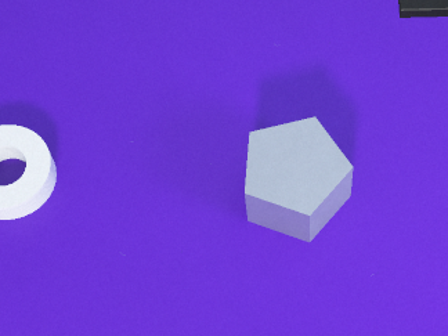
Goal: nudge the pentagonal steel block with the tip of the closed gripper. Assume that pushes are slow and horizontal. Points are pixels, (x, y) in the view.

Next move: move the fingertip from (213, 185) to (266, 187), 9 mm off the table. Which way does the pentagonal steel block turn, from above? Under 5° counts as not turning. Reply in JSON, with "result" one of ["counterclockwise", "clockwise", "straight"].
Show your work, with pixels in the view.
In the view, it goes mostly right.
The center of mass is at (294, 179). Projected to the push's height, it's at (295, 187).
The push's line passes through the center of mass.
Pushing right, through the center of mass, slides it with almost no turn.
Answer: {"result": "straight"}
